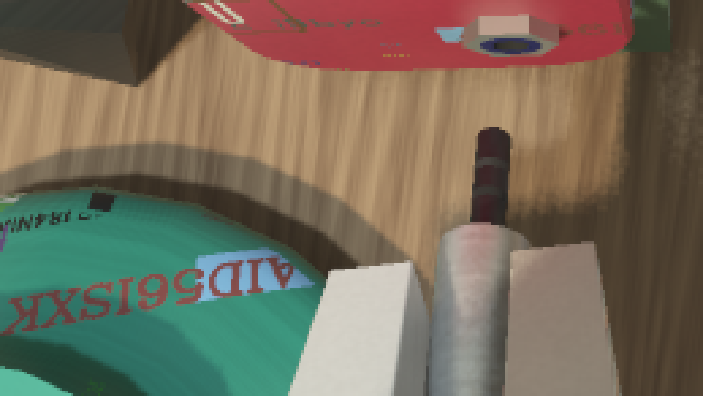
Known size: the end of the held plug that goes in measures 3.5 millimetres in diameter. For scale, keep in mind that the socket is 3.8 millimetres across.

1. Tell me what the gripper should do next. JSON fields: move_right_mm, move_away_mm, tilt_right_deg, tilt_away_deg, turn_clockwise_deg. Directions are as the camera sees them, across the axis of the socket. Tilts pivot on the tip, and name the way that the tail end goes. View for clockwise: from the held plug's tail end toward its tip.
{"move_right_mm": 1.8, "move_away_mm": -2.9, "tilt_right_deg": 4, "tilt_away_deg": 27, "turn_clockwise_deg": 0}
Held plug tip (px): x=494, y=134
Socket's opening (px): x=511, y=45
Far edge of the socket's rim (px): x=511, y=50
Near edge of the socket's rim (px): x=511, y=40
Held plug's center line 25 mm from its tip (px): x=478, y=350
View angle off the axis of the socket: 75°
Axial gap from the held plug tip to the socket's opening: 8 mm
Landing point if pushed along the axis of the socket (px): x=492, y=52
